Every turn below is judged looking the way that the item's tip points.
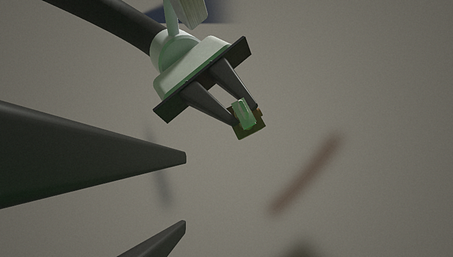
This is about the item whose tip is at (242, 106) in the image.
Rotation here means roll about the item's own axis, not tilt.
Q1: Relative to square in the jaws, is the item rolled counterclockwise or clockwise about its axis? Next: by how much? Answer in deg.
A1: 14° counterclockwise

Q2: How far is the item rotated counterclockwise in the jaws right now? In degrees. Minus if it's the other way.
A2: 14
